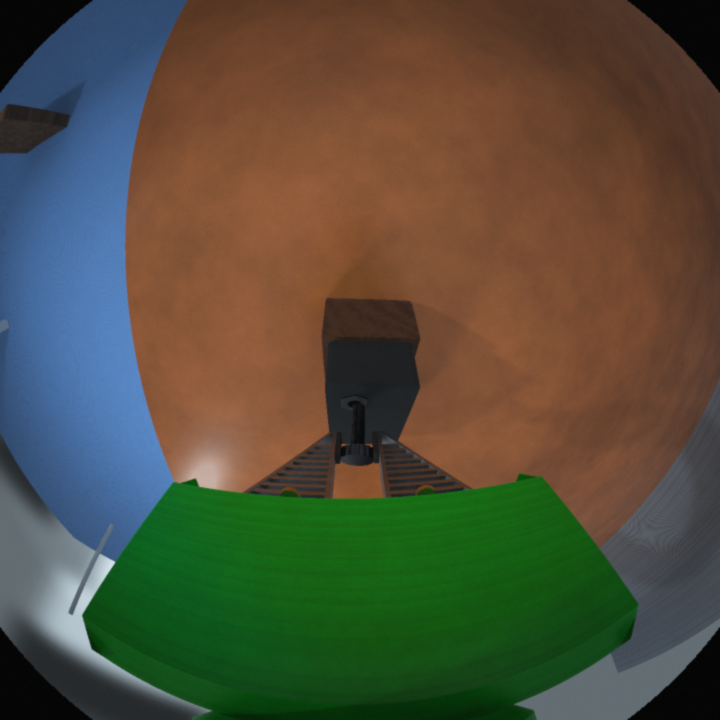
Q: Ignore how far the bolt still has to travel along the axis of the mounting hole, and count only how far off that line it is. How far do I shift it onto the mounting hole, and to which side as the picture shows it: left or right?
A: 2.2 mm to the left
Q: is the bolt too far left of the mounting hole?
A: no
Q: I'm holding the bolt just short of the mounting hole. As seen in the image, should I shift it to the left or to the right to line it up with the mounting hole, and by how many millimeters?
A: To the left, 2.2 mm
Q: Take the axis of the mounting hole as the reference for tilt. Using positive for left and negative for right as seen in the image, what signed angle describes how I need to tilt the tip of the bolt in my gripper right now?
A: 3°
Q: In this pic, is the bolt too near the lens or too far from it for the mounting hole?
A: Too near
